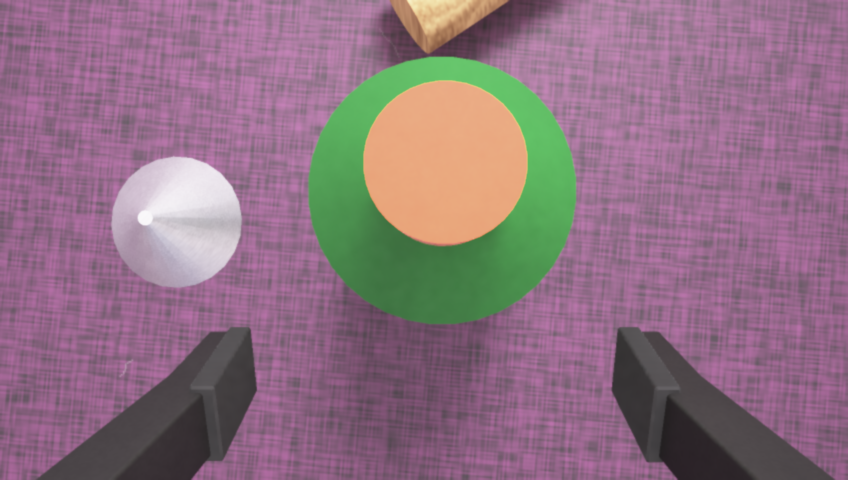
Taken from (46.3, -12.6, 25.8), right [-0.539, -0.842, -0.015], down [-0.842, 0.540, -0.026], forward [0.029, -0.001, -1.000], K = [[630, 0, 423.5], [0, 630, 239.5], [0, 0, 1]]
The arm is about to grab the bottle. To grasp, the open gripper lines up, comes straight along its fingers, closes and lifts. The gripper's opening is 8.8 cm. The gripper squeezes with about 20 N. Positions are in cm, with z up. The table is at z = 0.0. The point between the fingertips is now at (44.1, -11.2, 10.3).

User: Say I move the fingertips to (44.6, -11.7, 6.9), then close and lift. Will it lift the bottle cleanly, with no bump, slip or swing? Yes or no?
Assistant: No

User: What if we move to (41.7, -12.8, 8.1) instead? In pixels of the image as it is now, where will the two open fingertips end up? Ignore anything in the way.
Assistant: (372, 389) and (687, 389)

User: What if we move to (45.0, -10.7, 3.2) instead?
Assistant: (284, 313) and (529, 313)
